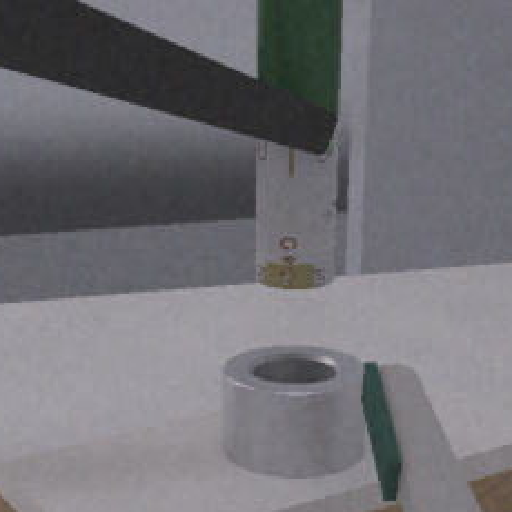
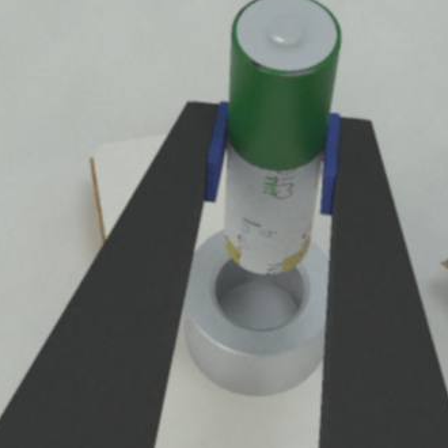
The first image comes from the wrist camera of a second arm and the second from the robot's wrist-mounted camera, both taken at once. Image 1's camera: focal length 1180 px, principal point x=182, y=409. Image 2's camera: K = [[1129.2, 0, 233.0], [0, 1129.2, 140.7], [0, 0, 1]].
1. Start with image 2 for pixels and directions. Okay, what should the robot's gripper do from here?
It's lined up and straight, so guide it straight in.
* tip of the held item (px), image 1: x=294, y=279
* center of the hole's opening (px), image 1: x=294, y=367
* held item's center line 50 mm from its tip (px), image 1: x=298, y=58
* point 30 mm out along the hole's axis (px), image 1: x=296, y=246
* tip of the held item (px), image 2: x=266, y=237
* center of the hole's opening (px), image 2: x=259, y=285
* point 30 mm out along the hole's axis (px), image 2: x=265, y=214
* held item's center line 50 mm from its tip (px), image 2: x=281, y=88
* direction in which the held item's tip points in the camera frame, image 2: [-0.03, 0.59, 0.81]
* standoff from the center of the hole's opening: 22 mm
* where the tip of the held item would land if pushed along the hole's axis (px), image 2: x=262, y=288
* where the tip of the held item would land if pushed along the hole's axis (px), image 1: x=293, y=368
